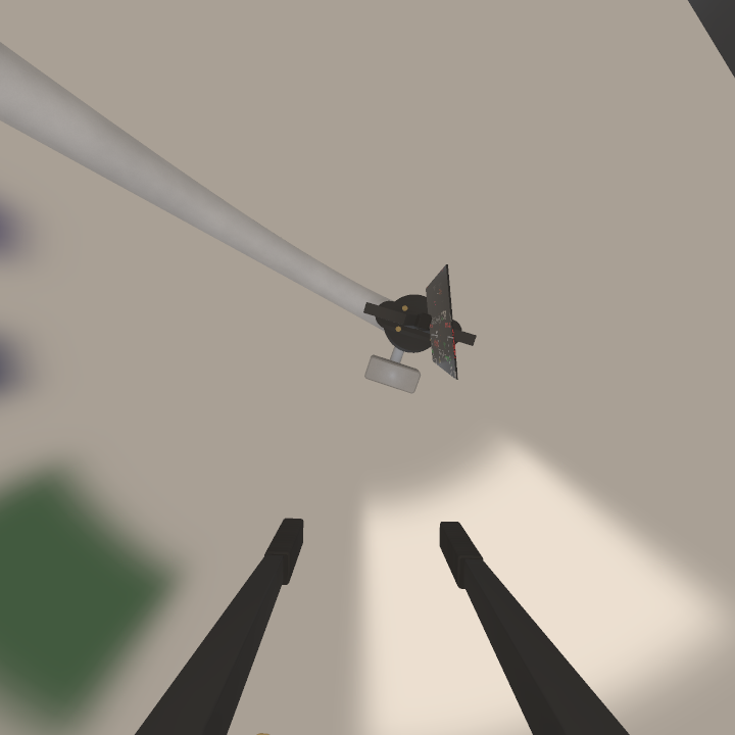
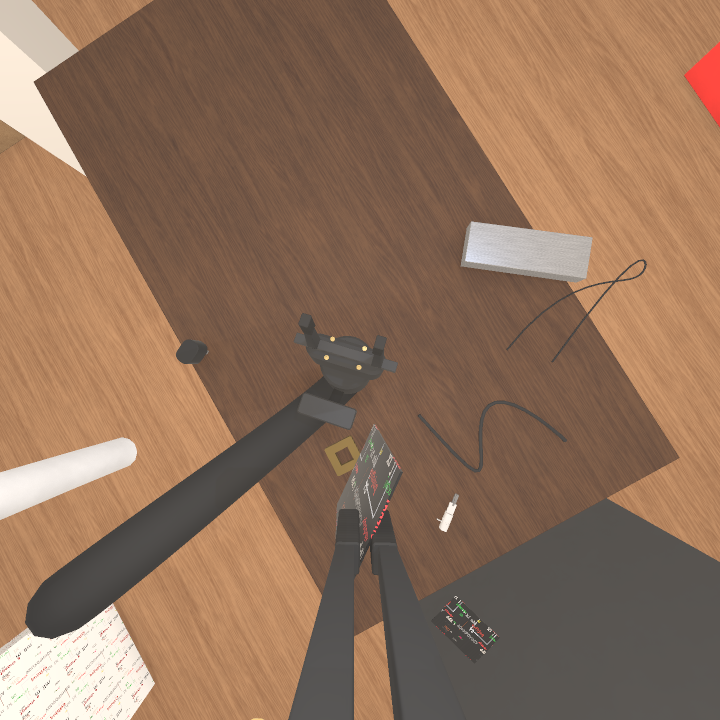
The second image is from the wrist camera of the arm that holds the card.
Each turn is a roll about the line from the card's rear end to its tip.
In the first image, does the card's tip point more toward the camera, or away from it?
toward

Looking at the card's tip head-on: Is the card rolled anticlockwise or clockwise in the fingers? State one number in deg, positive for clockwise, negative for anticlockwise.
-24
